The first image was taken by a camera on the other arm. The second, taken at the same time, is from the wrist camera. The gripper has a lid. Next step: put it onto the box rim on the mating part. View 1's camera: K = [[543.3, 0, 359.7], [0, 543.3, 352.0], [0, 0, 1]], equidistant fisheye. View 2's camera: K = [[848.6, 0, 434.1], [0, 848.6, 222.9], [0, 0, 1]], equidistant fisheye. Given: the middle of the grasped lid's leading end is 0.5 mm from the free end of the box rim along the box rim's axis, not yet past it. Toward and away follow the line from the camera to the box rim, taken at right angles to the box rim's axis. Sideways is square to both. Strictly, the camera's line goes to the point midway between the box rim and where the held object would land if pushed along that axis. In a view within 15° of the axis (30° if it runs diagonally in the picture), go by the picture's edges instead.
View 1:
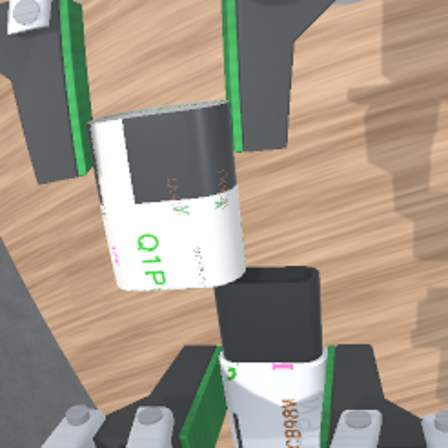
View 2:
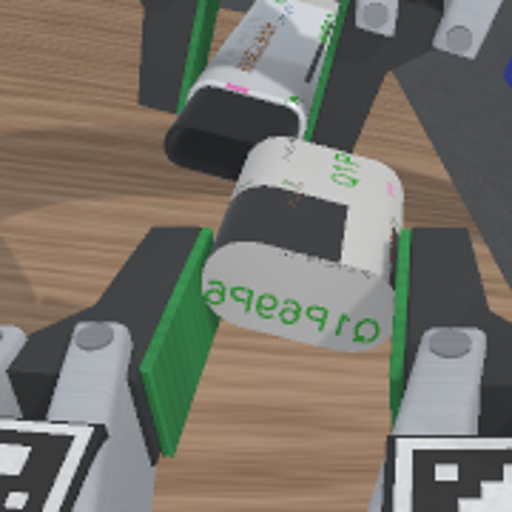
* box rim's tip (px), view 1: (265, 274)
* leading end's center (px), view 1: (180, 274)
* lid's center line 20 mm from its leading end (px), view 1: (164, 178)
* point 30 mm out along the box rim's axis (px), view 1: (254, 121)
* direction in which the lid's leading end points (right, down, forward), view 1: [0.02, 0.85, 0.53]
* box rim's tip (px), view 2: (223, 156)
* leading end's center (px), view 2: (323, 185)
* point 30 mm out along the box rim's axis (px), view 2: (176, 250)
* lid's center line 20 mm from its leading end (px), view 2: (310, 248)
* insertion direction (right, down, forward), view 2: [0.00, -0.50, 0.87]
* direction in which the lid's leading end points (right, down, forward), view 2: [-0.02, -0.50, 0.87]
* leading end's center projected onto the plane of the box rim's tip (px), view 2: (323, 183)
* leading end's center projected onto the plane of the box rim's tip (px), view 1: (180, 277)

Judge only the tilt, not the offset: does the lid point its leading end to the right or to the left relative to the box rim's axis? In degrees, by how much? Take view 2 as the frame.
1° left

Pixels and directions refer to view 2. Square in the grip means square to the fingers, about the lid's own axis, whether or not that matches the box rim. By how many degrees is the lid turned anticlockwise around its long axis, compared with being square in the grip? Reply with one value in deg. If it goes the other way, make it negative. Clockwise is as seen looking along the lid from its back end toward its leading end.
-18

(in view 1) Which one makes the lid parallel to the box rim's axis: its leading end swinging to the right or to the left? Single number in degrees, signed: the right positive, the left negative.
-1
